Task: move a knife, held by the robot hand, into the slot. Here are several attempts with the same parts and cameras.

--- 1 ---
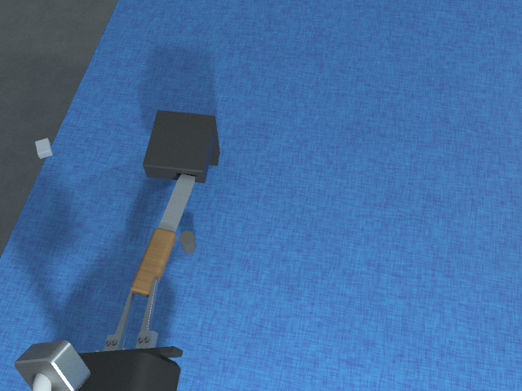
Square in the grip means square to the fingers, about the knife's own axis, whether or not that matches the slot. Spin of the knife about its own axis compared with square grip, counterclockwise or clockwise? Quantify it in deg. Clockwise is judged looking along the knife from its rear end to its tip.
32° clockwise
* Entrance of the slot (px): (186, 175)
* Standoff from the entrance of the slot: 1.2 mm

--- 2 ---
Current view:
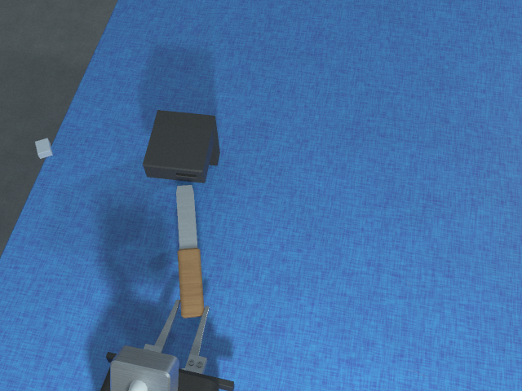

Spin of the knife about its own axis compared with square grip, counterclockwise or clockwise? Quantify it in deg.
10° clockwise
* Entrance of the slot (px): (186, 175)
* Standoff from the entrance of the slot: 11.2 mm

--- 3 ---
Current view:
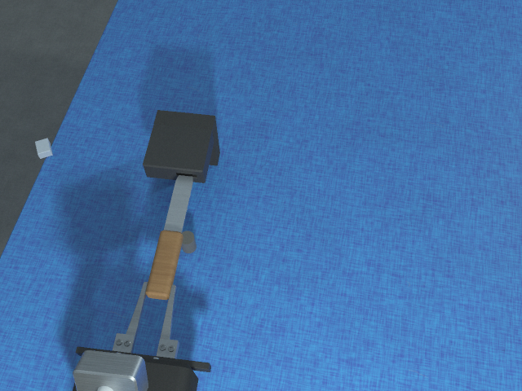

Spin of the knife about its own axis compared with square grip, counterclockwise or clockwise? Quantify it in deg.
3° clockwise
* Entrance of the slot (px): (186, 175)
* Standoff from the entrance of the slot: 1.2 mm

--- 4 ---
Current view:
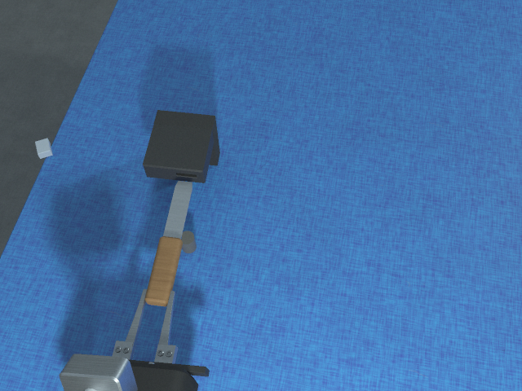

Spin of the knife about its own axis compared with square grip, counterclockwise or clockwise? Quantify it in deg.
10° clockwise
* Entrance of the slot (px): (186, 175)
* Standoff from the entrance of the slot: 6.8 mm
